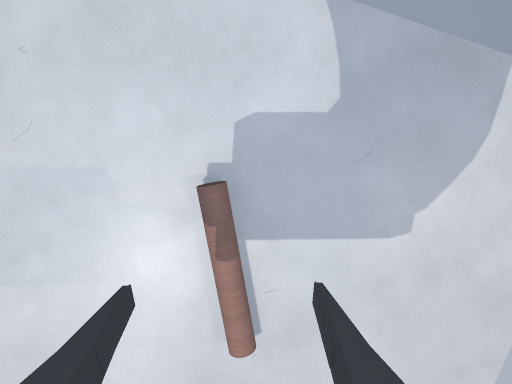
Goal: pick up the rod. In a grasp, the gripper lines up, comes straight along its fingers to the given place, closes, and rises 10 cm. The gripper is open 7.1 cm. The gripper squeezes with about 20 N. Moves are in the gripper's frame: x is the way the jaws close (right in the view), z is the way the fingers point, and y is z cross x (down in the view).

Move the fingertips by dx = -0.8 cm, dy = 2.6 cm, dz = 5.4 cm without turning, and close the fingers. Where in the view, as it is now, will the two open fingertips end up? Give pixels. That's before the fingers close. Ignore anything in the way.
(158, 262) and (278, 261)

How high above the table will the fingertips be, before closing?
0.6 cm

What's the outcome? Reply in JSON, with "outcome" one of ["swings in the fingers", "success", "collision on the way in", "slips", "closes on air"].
{"outcome": "success"}
